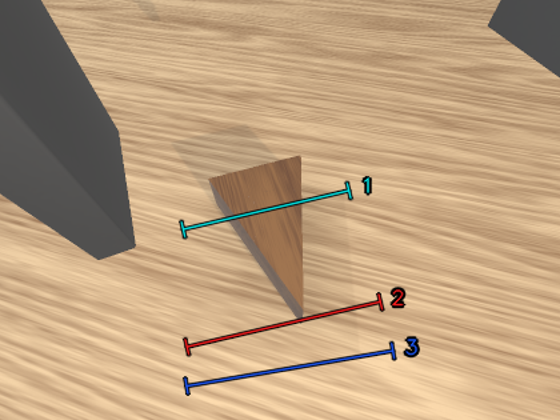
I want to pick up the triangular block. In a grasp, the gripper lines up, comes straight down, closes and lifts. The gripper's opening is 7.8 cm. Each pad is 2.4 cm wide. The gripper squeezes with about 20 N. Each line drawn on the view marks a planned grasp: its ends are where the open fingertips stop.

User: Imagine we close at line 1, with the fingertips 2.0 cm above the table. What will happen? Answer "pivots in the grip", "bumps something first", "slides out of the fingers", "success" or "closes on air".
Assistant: success
